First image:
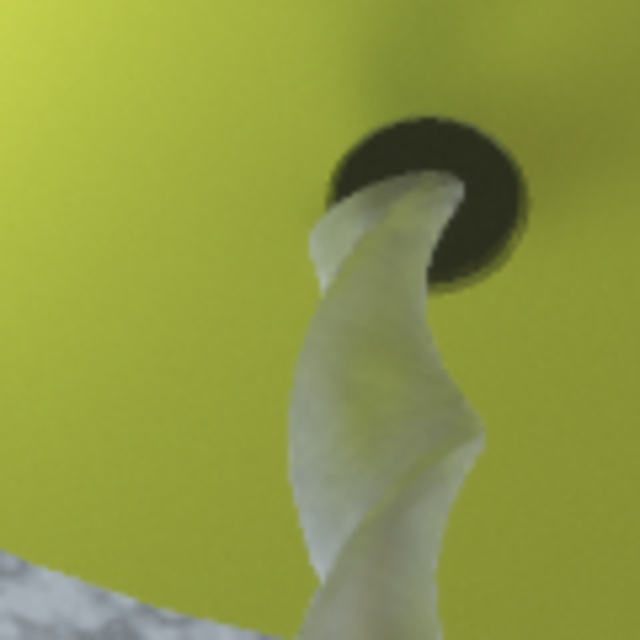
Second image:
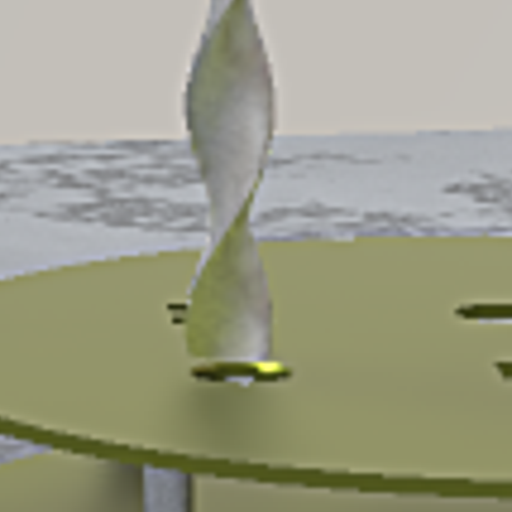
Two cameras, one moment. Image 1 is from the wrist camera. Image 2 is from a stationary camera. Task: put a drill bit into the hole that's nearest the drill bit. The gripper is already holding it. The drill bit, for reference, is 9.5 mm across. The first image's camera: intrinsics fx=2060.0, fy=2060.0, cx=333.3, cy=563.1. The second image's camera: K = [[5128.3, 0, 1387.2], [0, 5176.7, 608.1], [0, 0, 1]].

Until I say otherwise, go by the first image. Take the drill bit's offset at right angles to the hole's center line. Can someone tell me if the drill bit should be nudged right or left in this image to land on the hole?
It should be nudged right.
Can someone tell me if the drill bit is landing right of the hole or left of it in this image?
It's landing left of it.
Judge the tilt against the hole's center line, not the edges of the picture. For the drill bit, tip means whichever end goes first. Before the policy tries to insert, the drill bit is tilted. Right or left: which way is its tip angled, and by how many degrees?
Left, 2 degrees
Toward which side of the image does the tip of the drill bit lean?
Left
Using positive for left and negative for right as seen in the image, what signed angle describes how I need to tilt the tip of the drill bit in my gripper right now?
-2°
